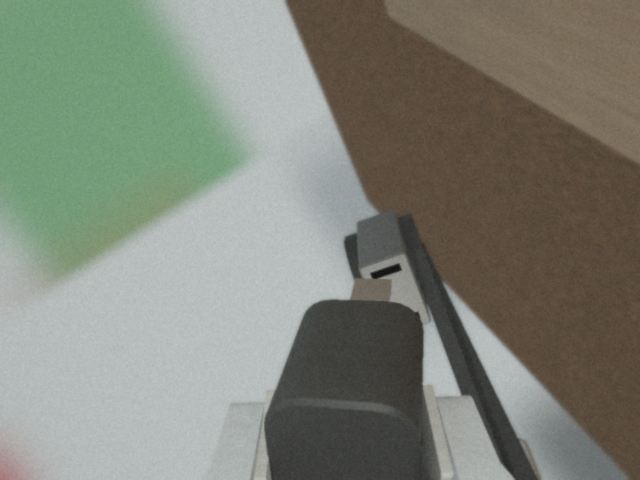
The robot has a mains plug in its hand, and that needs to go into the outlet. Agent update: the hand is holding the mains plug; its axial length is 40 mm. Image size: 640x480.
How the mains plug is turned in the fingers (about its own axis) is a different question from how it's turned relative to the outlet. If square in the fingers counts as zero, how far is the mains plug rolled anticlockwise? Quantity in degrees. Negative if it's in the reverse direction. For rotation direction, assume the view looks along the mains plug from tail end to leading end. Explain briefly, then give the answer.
Across its leading end, its midline runs from (356, 312) to (392, 313)
Square in the fingers, that would run from (356, 312) to (392, 313)
So it's rolled about 0°
Final answer: 0
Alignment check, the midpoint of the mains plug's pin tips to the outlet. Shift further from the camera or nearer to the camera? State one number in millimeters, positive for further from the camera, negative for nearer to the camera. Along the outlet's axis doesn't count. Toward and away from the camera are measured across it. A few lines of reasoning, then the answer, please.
Leading end at (374, 313), outlet at (395, 296)
Gap along the axis ≈ 23.9 mm
Pushed straight in, it lands at (369, 257)
Its miss has a component of 41.7 px nearer to the camera
Scale that way ≈ 4.13 px/mm
Offset = 41.7 / 4.13 = 10.1 mm
Final answer: +10.1
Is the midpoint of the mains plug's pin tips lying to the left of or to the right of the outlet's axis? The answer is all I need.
Left
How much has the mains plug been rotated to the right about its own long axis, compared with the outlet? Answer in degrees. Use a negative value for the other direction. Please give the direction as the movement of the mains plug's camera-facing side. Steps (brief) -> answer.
Across its leading end, its midline runs from (356, 312) to (392, 313)
Matched to the outlet, that would run from (357, 317) to (391, 308)
So it's rolled about 19° to the right
Final answer: +19
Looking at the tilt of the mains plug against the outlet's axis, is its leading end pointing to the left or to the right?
Right
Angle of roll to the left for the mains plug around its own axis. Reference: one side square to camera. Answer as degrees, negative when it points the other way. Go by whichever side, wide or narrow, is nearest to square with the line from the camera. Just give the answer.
+10
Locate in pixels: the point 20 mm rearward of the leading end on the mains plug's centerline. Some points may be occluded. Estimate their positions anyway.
(361, 385)
